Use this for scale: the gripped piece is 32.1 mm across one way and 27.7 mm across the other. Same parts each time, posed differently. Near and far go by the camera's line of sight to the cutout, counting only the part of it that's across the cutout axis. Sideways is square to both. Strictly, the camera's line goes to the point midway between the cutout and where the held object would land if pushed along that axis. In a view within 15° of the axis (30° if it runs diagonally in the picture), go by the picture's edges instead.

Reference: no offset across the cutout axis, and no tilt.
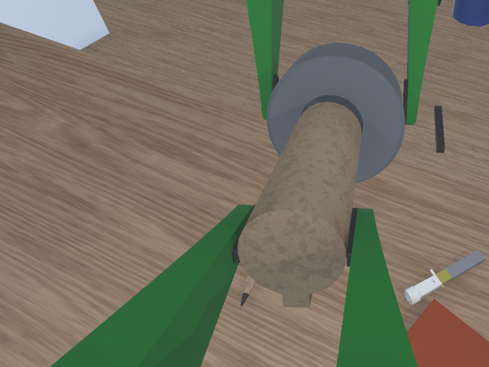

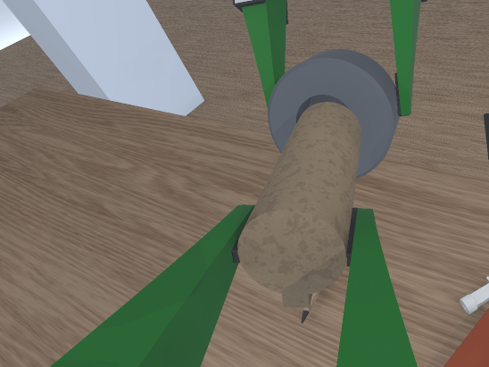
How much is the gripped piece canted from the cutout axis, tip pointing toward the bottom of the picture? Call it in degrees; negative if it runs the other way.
-4

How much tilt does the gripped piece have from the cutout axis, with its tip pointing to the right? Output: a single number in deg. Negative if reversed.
-8
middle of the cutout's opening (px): (324, 123)

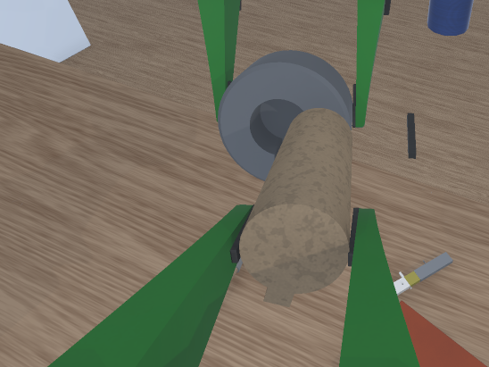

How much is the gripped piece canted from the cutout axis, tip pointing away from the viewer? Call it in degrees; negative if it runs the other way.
2

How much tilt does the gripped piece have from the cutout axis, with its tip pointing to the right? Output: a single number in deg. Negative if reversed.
-1
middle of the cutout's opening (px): (280, 128)

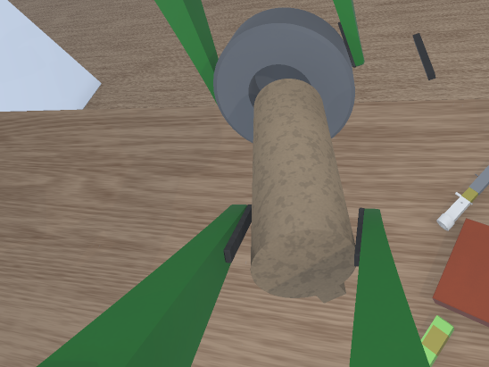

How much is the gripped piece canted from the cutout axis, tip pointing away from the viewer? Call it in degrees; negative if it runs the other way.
-4

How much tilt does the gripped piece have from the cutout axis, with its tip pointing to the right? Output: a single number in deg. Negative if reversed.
-8
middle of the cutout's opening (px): (281, 94)

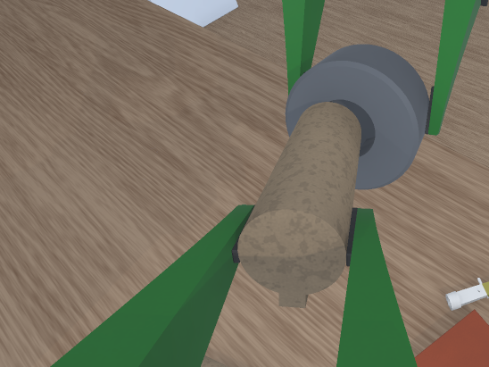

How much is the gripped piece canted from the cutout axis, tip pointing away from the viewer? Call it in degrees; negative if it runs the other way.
12

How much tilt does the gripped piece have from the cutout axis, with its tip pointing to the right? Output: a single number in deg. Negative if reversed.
-10
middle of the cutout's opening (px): (344, 130)

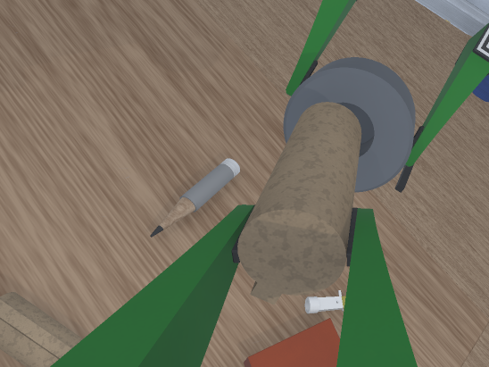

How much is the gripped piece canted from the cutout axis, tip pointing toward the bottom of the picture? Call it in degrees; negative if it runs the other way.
-4

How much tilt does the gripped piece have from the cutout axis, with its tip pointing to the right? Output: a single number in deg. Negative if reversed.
-6
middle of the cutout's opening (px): (344, 131)

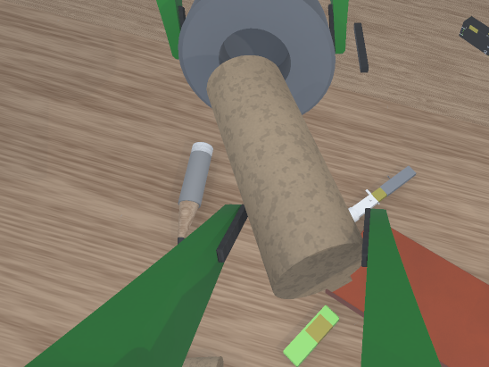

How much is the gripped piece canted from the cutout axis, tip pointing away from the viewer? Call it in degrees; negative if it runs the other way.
-11

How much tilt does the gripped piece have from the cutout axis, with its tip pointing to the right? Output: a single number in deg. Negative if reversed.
-18
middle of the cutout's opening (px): (255, 62)

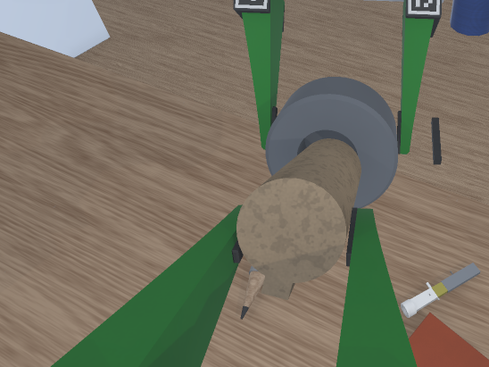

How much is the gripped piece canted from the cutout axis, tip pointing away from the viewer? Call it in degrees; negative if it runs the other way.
16

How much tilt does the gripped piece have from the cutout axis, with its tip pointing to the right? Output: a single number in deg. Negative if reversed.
4
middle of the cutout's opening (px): (327, 158)
